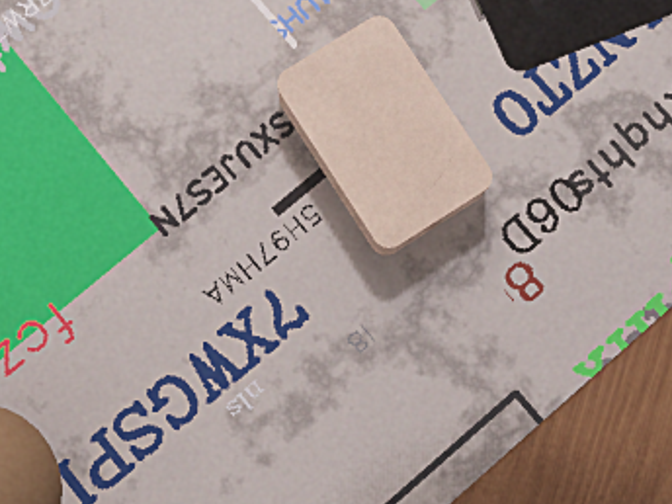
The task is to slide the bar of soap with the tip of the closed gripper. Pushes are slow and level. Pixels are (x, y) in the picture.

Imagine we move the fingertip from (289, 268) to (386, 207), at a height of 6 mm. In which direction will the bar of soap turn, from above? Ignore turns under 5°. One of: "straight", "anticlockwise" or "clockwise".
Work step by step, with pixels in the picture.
In the picture, it goes mostly right.
The center of mass is at (382, 136).
The push's line passes below the center of mass.
Pushing right, below the center of mass, turns it counterclockwise.
Answer: anticlockwise
